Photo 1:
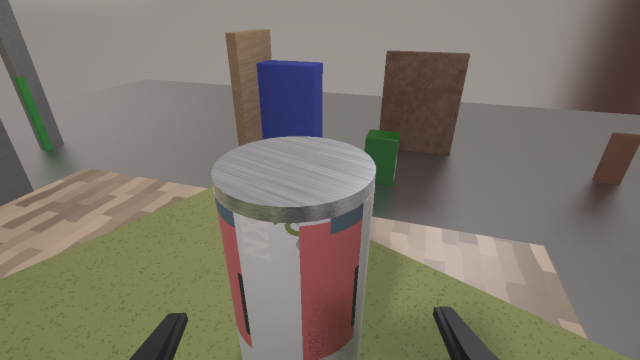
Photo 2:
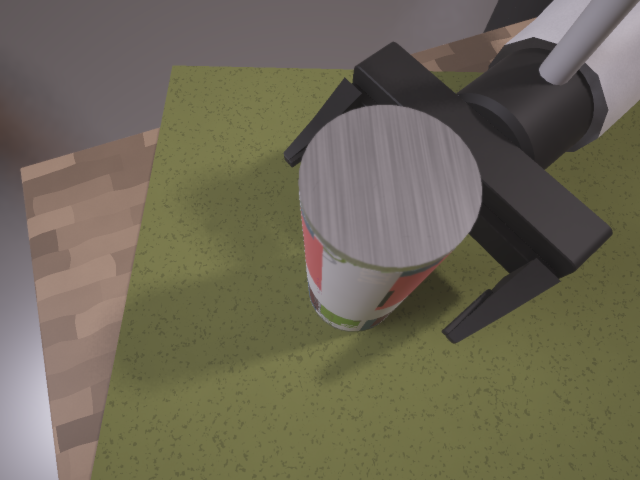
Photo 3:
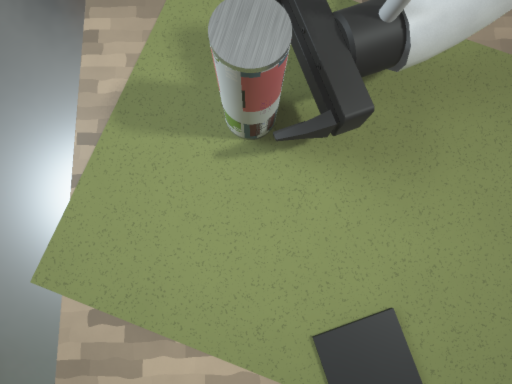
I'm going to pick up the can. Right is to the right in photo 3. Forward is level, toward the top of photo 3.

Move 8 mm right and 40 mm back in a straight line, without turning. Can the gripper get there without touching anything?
No.
